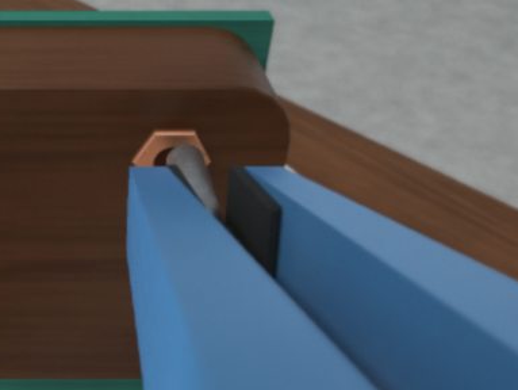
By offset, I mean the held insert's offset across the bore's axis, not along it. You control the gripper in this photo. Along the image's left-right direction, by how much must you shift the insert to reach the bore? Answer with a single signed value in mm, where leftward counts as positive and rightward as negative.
+2.2 mm

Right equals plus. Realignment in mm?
-2.2 mm

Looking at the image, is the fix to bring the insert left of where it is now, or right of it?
The fix is to bring it left.

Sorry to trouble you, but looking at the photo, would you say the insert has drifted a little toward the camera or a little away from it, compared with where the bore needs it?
toward

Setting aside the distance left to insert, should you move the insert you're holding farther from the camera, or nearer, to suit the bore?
Farther
